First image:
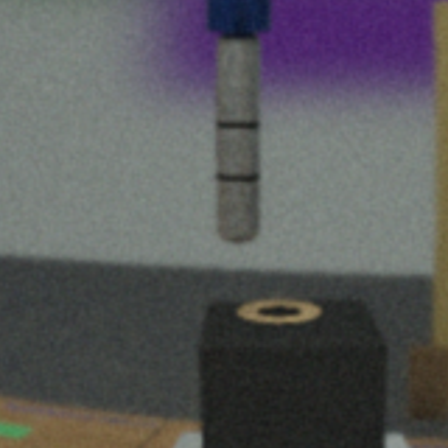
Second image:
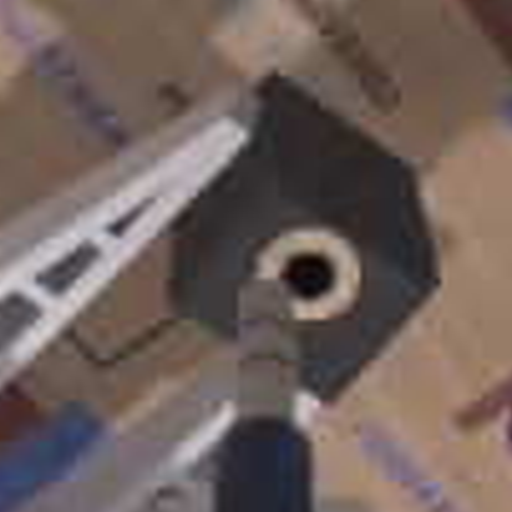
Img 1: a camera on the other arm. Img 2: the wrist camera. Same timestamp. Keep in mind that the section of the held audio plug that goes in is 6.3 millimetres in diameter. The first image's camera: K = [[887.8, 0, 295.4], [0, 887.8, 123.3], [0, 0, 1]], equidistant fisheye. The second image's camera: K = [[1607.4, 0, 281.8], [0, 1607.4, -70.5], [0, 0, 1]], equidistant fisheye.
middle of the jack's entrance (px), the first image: [279, 311]
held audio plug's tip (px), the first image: [238, 239]
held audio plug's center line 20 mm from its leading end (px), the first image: [238, 102]
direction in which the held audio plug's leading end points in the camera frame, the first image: [-0.01, 1.00, 0.09]
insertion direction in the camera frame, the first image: [0.00, 1.00, 0.05]
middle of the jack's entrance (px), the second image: [308, 275]
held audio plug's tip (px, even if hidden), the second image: [266, 298]
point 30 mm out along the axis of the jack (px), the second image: [318, 408]
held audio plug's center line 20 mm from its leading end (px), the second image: [265, 397]
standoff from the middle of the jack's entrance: 11.1 mm
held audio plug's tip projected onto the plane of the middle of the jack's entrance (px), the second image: [265, 254]
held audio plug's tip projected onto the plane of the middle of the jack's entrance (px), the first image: [239, 313]
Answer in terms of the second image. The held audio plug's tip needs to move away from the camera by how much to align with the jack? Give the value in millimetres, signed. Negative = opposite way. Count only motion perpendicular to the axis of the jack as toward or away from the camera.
3.1
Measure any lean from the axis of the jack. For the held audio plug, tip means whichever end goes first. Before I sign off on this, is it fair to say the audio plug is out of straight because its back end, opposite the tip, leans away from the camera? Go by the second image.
Yes
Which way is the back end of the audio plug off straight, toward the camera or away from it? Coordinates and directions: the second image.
Away from the camera, by 2°.
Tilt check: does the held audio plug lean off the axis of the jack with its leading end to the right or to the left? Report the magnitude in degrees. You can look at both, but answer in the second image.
1 deg right
